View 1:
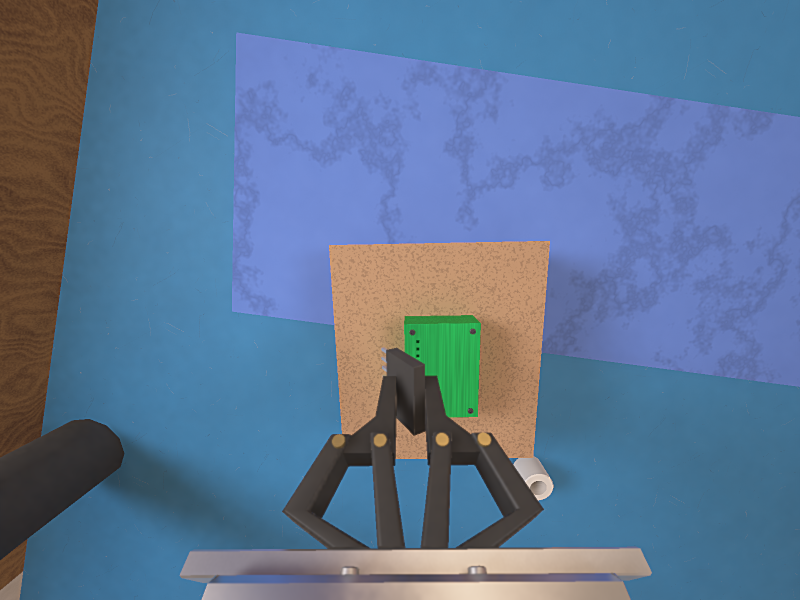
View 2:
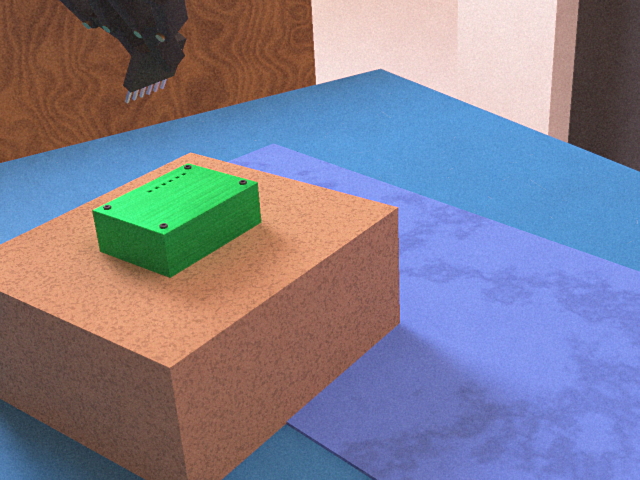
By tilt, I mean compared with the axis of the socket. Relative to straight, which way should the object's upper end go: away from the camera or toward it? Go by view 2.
Its upper end should go away from the camera.

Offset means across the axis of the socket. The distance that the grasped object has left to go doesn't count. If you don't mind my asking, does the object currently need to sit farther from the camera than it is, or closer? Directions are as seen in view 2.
closer

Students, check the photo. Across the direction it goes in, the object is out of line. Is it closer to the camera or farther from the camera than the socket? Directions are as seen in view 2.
Farther

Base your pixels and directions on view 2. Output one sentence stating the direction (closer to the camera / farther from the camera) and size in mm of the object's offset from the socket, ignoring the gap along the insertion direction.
The object is 21.9 mm farther from the camera.

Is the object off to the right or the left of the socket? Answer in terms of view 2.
It's off to the left.

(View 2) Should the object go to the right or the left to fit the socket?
It should go to the right.

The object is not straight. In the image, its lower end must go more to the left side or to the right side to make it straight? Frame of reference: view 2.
right

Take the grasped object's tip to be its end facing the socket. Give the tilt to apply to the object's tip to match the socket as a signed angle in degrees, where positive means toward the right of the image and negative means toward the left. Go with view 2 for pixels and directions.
+20°

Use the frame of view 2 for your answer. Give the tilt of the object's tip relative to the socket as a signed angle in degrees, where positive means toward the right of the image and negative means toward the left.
-20°
